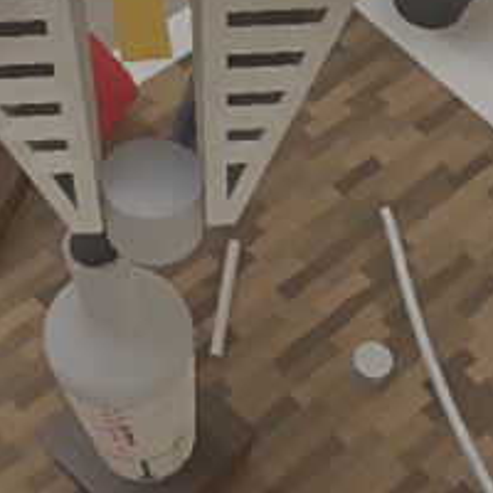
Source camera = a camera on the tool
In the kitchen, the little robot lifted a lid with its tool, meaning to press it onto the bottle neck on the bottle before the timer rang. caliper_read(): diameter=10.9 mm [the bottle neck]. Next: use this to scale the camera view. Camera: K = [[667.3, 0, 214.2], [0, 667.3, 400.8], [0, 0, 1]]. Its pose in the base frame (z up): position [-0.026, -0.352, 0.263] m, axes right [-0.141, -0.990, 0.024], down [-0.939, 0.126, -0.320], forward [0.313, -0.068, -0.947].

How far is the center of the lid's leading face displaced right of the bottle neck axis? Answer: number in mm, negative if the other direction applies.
10

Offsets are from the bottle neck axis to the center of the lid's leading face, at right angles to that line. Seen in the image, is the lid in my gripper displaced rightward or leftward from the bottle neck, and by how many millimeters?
Rightward, 10 mm

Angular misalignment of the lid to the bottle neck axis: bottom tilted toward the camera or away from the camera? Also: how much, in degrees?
toward, 6°

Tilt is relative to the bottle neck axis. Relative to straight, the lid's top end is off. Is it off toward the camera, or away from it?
away

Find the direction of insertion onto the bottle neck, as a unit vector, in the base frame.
[0.00, 0.00, -1.00]

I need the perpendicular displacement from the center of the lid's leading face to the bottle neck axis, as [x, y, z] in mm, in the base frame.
[0.0, 10.4, 0.0]

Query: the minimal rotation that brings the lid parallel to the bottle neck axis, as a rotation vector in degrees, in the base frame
[-2, -6, 0]

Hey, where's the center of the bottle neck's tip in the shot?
(94, 244)

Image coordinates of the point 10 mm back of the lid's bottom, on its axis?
(152, 183)

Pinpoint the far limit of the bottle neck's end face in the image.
(90, 217)

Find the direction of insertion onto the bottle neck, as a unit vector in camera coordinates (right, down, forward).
[-0.02, 0.32, 0.95]

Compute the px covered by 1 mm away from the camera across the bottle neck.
5.1

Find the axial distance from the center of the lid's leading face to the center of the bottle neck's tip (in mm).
3 mm

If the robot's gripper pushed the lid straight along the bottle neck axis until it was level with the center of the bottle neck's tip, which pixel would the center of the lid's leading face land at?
(155, 237)

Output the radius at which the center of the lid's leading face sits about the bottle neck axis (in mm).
10 mm
